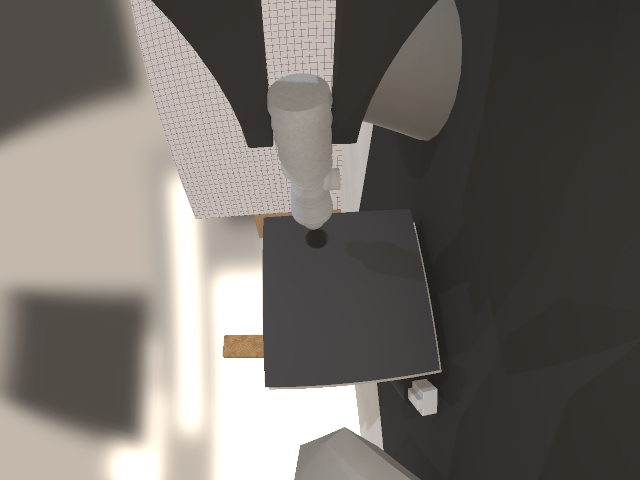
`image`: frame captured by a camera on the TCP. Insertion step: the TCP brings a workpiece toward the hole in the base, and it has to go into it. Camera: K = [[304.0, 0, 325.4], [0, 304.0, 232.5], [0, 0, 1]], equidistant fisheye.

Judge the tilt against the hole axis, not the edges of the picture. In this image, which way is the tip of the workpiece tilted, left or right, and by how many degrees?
Right, 2 degrees
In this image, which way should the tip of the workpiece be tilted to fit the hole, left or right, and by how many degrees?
Left, 2 degrees
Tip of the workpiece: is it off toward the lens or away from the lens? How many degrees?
Away from the lens, 2°
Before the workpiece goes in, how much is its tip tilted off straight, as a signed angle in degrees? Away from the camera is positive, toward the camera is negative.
+2°
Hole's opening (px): (317, 238)
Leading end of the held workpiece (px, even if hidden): (313, 219)
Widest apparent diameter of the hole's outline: 21 px
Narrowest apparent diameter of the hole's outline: 19 px
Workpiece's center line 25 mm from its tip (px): (308, 181)
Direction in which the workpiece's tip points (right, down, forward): [0.02, 0.41, 0.91]
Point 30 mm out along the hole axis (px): (315, 197)
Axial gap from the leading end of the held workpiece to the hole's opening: 15 mm
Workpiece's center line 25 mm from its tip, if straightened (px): (311, 178)
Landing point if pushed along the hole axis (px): (314, 238)
